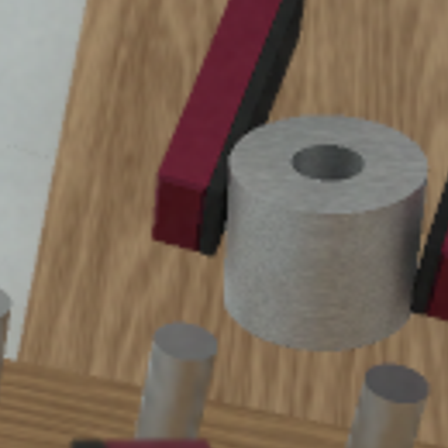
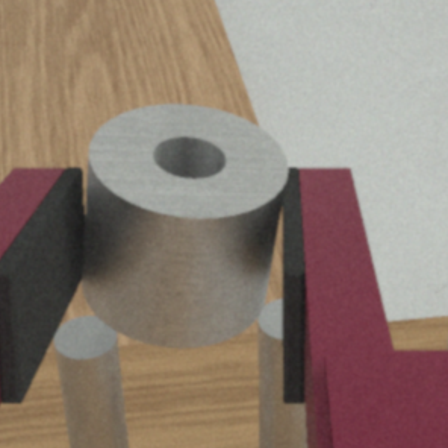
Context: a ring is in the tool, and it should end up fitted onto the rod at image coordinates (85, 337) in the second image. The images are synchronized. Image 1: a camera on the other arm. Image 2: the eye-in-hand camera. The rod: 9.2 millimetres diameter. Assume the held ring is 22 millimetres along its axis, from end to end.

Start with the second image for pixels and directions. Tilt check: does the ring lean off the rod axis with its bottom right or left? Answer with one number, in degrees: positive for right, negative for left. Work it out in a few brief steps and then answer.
Bottom at [174, 285]
20 mm back along its center line: [188, 169]
If it were straight, that would be at [167, 169]
The difference has a component of 20.8 px right
At about 7.62 px/mm, that's 20.8 / 7.62 = 2.7 mm
Its rear end leans asin(2.7 / 20) = 8° that way, so its bottom points left
=> -8
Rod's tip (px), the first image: [397, 383]
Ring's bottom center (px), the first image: [317, 299]
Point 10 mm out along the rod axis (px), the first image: [413, 326]
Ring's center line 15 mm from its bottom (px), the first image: [324, 207]
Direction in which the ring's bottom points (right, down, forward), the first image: [0.06, 0.79, 0.61]
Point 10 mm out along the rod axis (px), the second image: [79, 285]
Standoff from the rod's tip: 10.1 mm
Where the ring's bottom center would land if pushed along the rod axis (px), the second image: [178, 337]
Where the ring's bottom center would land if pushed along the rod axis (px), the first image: [303, 357]

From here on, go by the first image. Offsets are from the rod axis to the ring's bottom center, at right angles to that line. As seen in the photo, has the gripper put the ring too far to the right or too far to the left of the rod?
It has put it too far to the left.

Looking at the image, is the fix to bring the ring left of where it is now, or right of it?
The fix is to bring it right.
